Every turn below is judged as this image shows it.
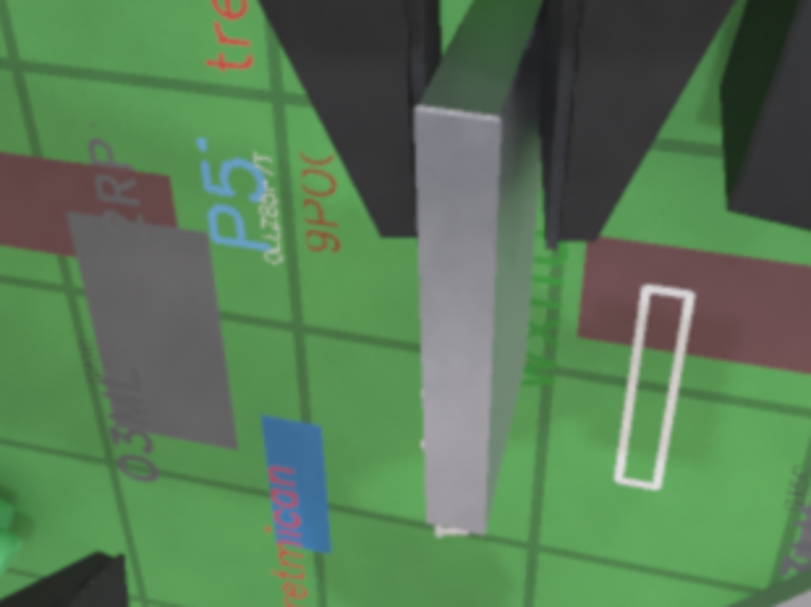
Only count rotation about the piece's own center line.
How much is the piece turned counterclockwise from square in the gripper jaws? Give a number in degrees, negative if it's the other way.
-11.3
